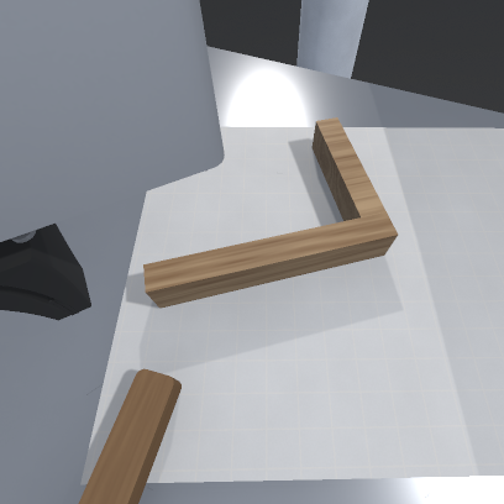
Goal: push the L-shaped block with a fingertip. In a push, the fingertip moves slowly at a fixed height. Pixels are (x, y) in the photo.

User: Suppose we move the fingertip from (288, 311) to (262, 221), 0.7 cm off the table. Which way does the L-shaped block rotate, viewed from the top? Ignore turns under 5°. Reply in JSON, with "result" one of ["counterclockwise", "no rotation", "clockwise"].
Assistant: {"result": "clockwise"}
